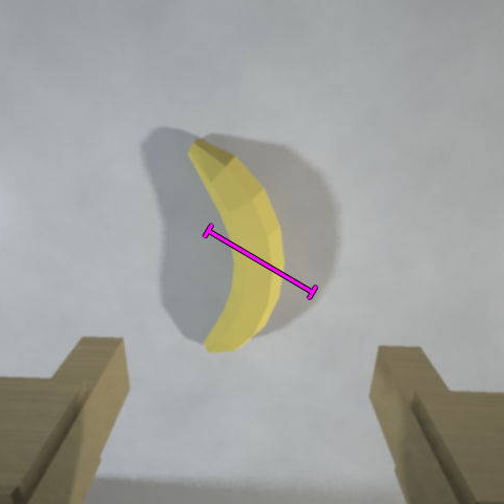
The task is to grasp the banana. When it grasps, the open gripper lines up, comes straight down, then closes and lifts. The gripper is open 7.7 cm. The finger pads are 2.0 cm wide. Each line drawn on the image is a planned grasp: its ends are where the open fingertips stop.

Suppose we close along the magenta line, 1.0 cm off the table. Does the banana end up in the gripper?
Yes
